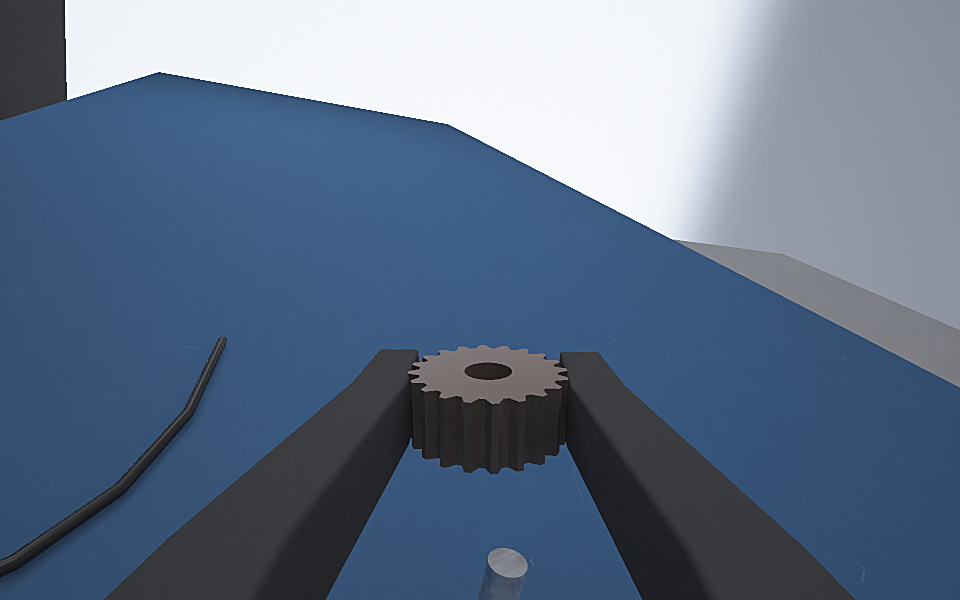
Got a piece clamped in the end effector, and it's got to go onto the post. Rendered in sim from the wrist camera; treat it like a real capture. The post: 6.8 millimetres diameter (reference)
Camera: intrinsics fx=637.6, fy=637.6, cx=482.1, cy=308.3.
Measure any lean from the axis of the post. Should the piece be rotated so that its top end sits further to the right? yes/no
yes
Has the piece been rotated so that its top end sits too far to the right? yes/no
no
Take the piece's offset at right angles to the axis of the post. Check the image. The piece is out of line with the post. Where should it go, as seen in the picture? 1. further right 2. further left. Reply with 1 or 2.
1
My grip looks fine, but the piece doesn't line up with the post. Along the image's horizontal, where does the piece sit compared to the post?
To the left of it.
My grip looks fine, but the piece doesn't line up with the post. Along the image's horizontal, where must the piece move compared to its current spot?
To the right of it.
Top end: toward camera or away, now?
away
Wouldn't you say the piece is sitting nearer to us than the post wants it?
No
